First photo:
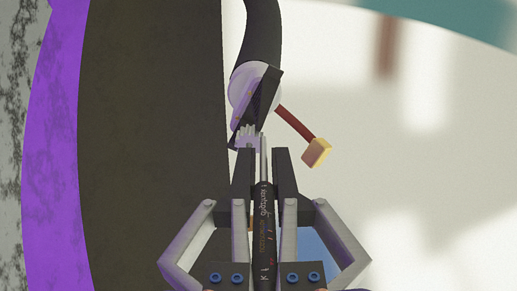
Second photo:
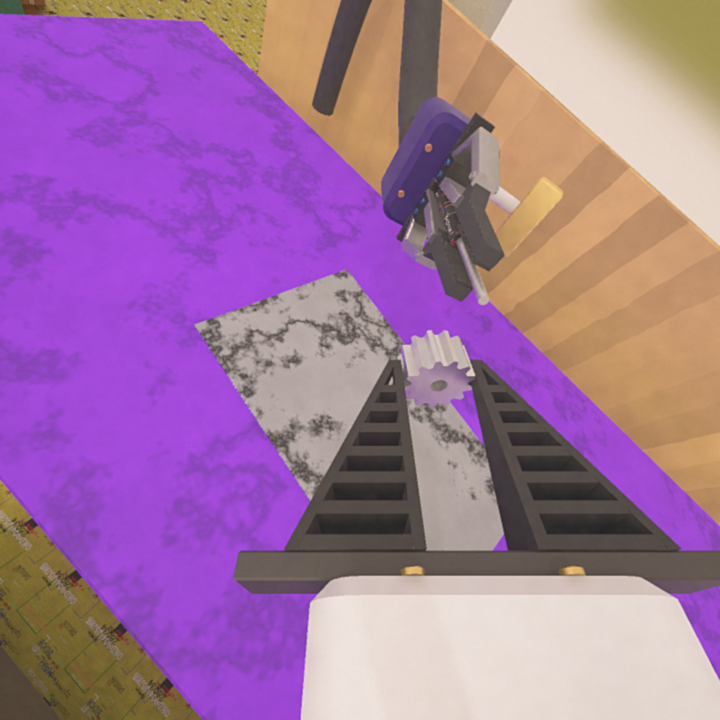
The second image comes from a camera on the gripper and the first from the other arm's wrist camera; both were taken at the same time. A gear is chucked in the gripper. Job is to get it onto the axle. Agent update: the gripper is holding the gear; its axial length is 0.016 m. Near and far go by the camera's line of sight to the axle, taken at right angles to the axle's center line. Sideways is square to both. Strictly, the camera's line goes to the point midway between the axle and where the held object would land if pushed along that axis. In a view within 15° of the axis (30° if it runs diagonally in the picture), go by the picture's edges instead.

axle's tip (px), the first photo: (263, 138)
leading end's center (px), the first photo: (249, 145)
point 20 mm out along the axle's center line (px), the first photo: (263, 126)
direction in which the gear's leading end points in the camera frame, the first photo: [-0.05, 0.55, -0.84]
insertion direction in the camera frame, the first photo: [-0.01, 0.52, -0.86]
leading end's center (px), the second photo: (430, 355)
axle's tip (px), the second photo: (483, 300)
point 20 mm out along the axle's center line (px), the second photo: (495, 329)
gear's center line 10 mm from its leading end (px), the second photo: (435, 373)
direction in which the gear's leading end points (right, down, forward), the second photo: [-0.05, -0.72, 0.69]
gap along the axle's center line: 36.8 mm
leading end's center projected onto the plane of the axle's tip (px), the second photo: (419, 297)
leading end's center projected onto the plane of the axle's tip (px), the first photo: (247, 169)
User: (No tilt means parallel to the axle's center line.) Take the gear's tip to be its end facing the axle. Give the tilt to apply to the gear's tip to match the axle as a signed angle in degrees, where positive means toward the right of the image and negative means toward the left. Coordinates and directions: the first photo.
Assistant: +2°
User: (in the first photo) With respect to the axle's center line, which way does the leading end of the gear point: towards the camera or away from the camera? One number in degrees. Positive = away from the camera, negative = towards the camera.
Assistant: 2
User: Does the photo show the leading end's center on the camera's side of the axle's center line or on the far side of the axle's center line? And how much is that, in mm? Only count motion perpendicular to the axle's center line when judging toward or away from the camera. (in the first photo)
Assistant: 28.3 mm to the far side
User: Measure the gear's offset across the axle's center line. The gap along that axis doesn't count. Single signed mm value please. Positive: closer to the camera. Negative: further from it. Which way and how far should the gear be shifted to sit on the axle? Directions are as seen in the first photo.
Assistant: 28.3
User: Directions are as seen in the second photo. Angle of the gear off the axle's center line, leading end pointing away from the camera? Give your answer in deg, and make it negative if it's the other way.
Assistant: 0
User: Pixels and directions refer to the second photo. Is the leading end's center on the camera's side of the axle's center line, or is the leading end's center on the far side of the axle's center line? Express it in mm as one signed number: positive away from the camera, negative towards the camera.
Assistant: -13.4
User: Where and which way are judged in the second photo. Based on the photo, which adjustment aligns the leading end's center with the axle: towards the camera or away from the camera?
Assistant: away
